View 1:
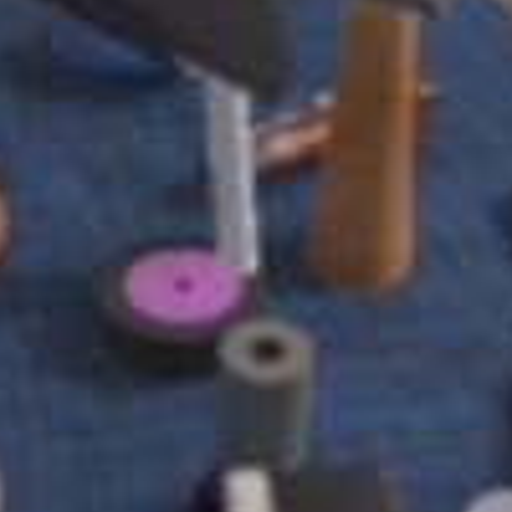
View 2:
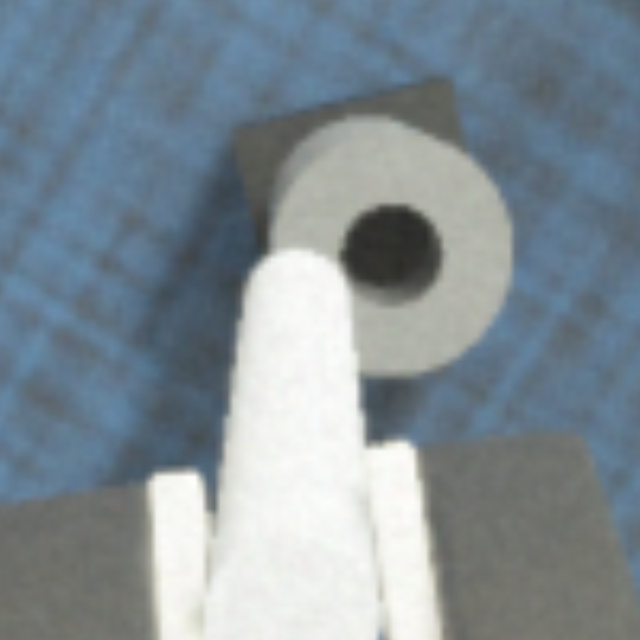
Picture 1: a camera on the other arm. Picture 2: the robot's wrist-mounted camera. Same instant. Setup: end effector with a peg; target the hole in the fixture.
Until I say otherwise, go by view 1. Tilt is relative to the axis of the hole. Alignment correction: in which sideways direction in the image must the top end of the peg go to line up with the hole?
Right
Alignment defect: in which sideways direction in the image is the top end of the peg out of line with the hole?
Left
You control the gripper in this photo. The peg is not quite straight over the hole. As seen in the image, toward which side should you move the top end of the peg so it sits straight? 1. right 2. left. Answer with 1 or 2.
1
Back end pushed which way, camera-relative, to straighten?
Away from the camera.
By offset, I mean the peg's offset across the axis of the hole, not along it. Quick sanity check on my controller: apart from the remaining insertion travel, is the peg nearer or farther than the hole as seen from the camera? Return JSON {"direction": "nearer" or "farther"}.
{"direction": "farther"}
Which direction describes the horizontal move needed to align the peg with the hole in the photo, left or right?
Right
